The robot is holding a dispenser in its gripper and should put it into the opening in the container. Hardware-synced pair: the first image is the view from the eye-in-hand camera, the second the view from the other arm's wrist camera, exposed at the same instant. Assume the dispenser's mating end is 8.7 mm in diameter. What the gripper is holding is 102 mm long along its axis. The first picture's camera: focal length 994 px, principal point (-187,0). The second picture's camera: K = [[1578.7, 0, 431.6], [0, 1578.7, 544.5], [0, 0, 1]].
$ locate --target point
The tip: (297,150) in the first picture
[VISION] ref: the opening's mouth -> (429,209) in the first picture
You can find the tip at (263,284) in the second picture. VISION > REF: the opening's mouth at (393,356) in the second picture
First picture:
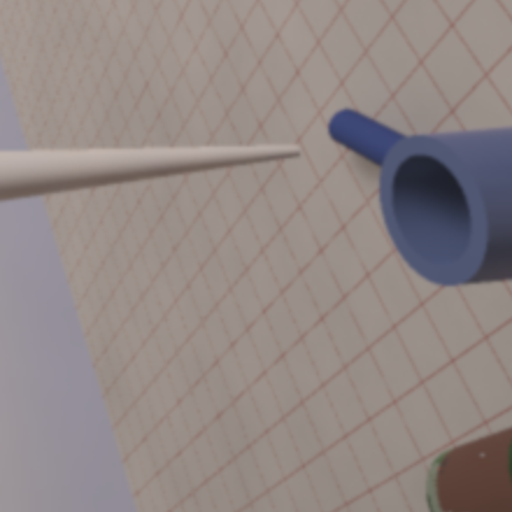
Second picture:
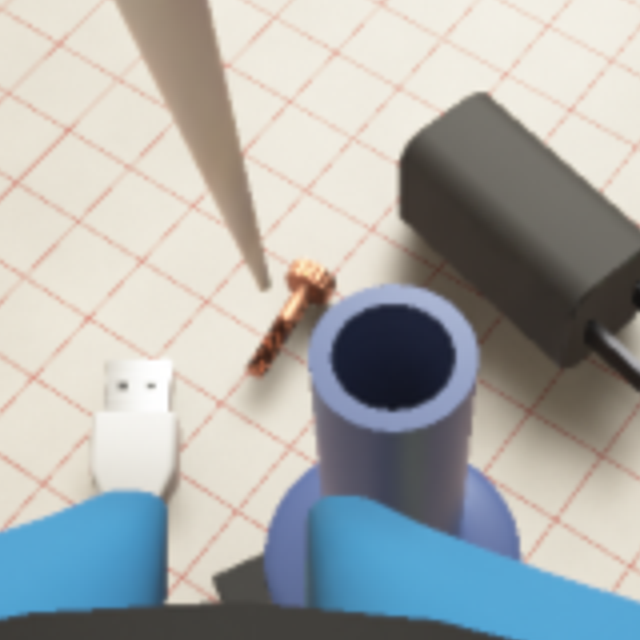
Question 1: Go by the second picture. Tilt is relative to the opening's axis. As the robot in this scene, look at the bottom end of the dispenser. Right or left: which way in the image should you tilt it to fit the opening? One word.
left

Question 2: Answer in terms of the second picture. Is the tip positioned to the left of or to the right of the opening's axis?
Left

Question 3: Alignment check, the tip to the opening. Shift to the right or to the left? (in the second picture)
Right

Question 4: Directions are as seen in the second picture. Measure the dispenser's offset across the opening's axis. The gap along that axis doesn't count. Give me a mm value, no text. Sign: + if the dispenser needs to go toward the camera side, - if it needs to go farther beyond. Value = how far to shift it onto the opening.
4

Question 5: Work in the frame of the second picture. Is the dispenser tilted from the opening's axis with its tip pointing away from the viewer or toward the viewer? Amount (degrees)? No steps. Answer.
Away, 2 degrees

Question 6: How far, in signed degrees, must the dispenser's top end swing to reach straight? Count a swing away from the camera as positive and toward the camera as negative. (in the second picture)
+2°
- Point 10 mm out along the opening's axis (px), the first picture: (361,215)
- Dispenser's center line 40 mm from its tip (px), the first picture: (31,173)
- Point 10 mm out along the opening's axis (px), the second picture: (393,311)
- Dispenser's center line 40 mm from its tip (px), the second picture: (184,59)
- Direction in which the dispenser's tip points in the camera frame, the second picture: [0.08, 0.36, 0.93]
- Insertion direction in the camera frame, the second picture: [-0.02, 0.41, 0.91]
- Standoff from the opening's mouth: 10 mm
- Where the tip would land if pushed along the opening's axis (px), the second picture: (270,332)
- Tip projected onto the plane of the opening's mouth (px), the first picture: (361,145)

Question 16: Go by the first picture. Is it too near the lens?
No
